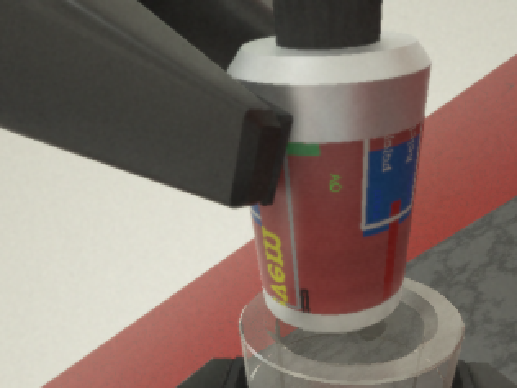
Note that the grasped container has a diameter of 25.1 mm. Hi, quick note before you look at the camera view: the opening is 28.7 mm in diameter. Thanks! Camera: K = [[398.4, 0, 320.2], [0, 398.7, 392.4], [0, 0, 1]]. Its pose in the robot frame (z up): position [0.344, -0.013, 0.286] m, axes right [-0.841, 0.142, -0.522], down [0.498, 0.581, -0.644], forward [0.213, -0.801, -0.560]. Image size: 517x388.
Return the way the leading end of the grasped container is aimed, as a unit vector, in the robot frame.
[0.46, -0.19, -0.87]

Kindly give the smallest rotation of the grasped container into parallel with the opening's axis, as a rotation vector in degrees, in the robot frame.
[6, -3, 4]

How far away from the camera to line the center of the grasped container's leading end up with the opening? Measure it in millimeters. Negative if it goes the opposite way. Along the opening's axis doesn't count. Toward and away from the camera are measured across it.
-1

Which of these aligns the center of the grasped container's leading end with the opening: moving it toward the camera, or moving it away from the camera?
toward

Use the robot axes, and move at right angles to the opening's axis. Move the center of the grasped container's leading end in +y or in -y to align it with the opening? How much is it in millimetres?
2 mm +y

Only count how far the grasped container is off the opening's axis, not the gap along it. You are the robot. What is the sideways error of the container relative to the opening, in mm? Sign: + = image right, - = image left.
-3 mm

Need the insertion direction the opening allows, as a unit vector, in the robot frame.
[0.51, -0.07, -0.86]

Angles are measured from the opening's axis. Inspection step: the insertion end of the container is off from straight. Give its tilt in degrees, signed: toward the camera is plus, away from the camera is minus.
-7.3°

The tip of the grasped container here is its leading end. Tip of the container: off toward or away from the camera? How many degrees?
Away, 7.3°

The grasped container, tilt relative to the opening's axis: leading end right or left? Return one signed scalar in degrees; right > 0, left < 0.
+1.2
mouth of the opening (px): (350, 313)
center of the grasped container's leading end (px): (332, 298)
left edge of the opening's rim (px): (275, 312)
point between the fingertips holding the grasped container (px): (347, 161)
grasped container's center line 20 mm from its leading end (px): (330, 185)
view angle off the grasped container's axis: 56.0°
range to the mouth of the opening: 7.7 cm
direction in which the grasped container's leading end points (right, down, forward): [0.04, 0.68, 0.73]
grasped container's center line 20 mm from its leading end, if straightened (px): (333, 180)
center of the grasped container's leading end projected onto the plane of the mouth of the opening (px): (332, 310)
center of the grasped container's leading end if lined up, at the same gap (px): (350, 301)
